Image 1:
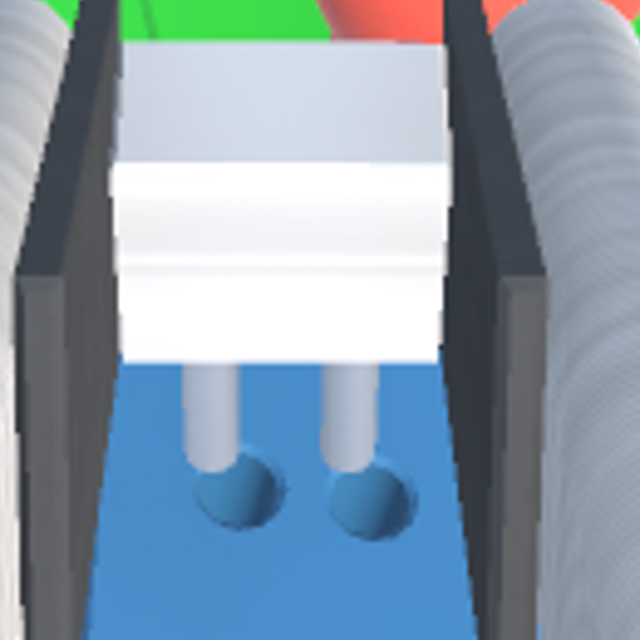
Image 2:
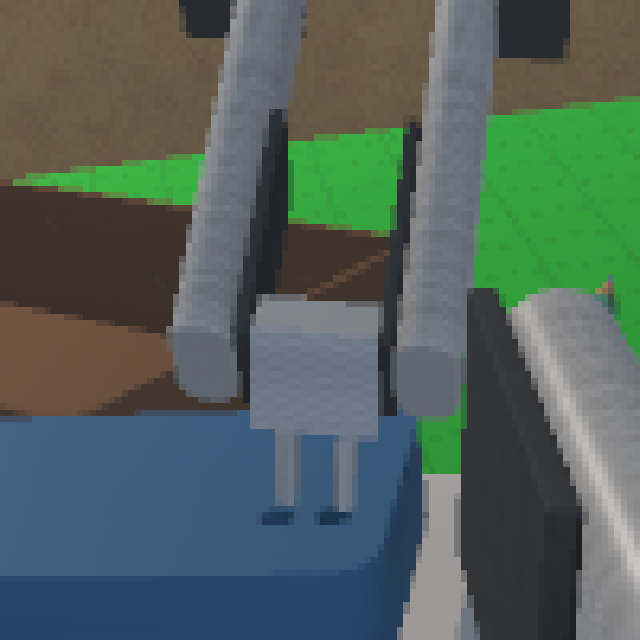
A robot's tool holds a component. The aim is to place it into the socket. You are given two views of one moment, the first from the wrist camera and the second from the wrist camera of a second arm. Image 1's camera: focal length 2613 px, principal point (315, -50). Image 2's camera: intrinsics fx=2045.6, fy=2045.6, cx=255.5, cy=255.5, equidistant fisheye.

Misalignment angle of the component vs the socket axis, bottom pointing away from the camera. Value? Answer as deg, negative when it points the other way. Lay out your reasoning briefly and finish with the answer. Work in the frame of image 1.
If it were straight, the component would be seen about 28° from end-on
It's seen about 35° from end-on
Its top leans 35 - 28 = 7° away from the camera, so its bottom points toward the camera
Answer: -7
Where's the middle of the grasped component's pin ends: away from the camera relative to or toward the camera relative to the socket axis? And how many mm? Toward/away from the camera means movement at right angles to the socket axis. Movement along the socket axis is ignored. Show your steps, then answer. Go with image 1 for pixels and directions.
Image 1: bottom at (280, 450), socket at (305, 491)
Image 2: bottom at (316, 501), socket at (305, 515)
Let g be the gap along the axis, d the offset away from image 1's camera, and s the offset to the right in image 1
s ≈ -2.2 mm
In image 1 it looks 1.7 mm out along the axis: 0.45 g + 0.89 d + 0.01 s = 1.7
In image 2 it looks 1.8 mm out along the axis: 0.9 g - 0.39 d + 0.2 s = 1.8
Solving: g = 2.7 mm, d = 0.6 mm
Answer: away, 0.6 mm
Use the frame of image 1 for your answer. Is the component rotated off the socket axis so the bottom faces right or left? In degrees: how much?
right, 10 degrees
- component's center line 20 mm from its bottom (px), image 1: (280, 230)
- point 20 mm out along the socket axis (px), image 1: (361, 328)
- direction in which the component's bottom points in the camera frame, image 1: [-0.01, 0.72, 0.69]
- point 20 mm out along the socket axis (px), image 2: (290, 385)
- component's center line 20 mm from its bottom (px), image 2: (317, 380)
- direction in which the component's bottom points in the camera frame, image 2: [0.00, 0.88, 0.48]
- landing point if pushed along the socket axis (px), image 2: (318, 519)
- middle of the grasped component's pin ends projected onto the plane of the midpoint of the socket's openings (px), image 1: (273, 470)
